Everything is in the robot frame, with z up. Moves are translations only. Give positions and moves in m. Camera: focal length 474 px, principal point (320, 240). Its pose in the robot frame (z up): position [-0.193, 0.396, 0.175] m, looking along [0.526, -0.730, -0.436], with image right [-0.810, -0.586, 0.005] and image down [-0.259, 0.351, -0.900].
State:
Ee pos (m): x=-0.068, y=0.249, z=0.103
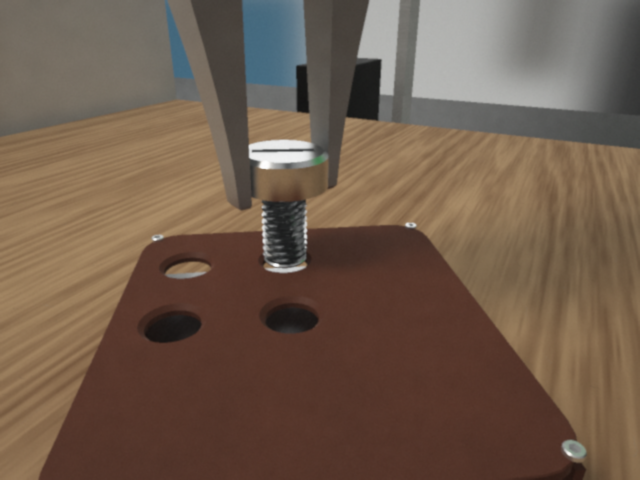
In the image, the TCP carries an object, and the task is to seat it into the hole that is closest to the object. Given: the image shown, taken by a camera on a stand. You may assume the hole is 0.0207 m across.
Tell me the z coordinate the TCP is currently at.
0.103
